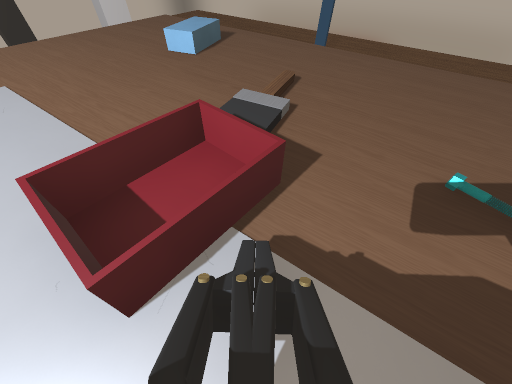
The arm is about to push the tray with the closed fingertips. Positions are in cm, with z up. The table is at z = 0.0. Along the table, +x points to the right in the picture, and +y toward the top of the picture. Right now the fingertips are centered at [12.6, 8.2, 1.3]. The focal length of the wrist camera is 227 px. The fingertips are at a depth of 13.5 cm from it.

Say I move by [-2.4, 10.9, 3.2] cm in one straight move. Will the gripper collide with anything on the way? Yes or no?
Yes
